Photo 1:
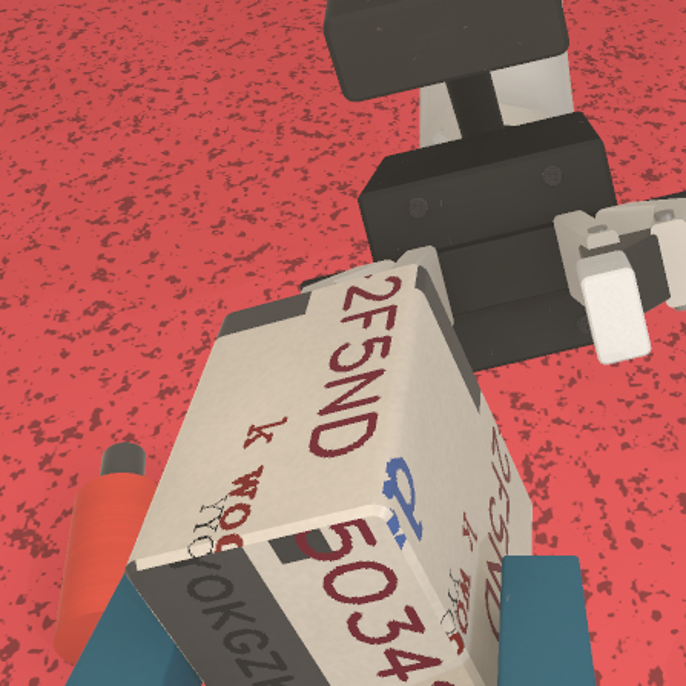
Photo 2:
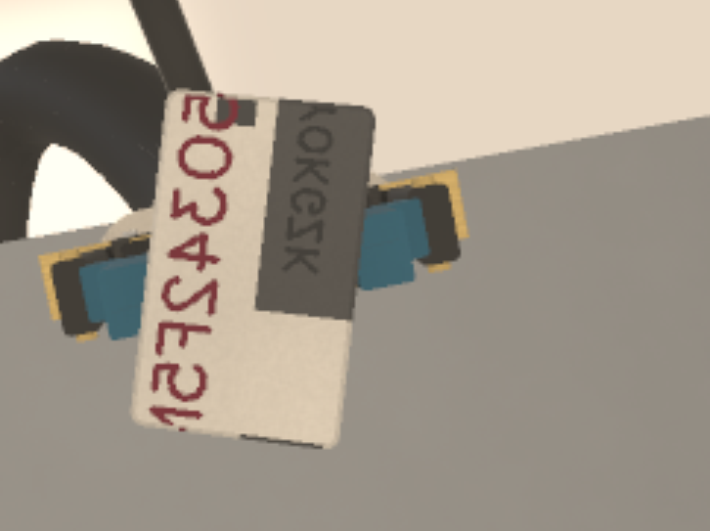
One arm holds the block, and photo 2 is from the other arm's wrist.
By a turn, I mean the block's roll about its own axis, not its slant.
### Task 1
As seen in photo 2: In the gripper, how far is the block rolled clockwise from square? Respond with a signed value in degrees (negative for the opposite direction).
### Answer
18
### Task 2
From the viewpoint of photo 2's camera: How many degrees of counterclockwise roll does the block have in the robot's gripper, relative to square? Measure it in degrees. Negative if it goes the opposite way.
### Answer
-18
